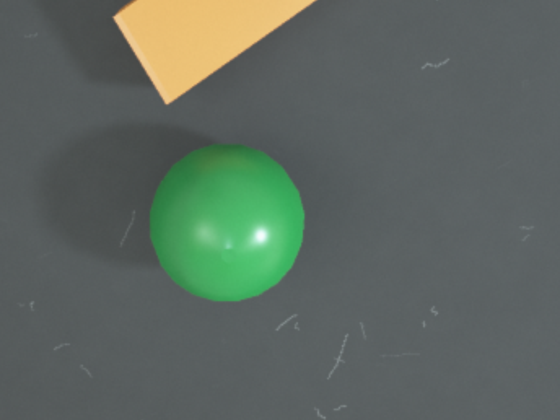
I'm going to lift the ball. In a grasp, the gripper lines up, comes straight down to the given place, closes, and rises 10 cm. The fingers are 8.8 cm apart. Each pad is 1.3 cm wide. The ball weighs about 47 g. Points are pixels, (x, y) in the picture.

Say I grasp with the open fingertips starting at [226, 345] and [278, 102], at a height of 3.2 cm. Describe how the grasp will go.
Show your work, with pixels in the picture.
Way in: clear.
The fingers overlap it by 2.1 cm from their tips.
Width at the pads: 5.0 cm
Once gripped, the pads press on it about 15° from head-on.
Weight: about 47 g
Center of mass: [226, 224], 0.8 cm horizontally from the middle of where it's gripped
The pads can hold that.
Answer: It's held firmly, and lifts cleanly.
